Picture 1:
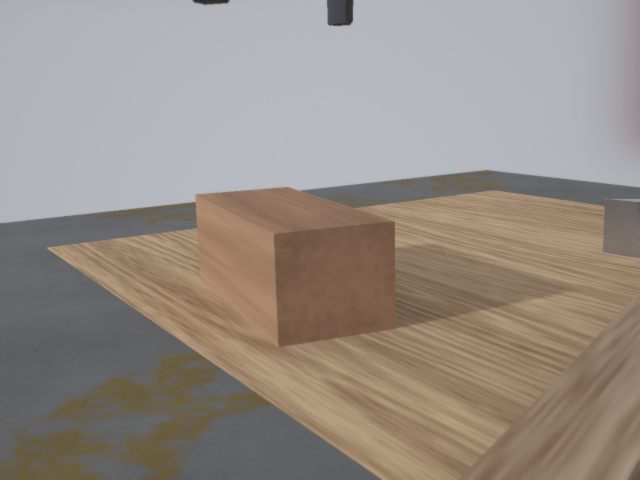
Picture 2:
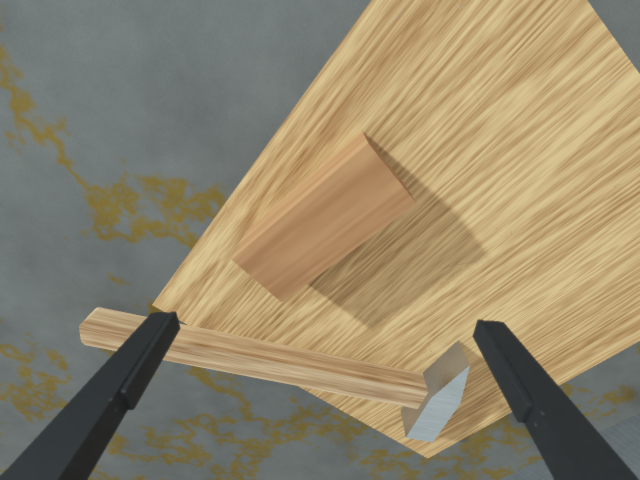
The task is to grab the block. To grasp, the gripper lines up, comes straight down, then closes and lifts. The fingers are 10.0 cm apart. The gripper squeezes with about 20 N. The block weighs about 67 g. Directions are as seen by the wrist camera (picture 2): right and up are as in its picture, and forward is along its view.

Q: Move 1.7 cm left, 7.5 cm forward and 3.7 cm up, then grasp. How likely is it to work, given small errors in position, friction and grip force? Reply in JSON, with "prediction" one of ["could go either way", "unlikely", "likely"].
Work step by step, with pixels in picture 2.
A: Open fingertips: (206, 222) and (381, 225)
Their height above the table: 1.2 cm
Way in: clear.
The fingers overlap it by 2.1 cm from their tips.
Width at the pads: 5.5 cm
Once gripped, the pads press on it about 25° from head-on.
Weight: about 67 g
Center of mass: (320, 219), 0.7 cm horizontally from the middle of where it's gripped
The pads can hold that.
Answer: {"prediction": "likely"}

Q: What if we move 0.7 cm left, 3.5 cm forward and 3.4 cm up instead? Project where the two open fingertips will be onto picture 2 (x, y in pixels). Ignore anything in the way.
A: (197, 224) and (421, 228)

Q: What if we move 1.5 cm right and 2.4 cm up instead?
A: (223, 250) and (519, 256)

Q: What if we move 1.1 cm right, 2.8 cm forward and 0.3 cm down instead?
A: (233, 309) and (469, 315)

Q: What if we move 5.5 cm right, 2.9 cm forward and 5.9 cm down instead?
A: (336, 440) and (571, 448)
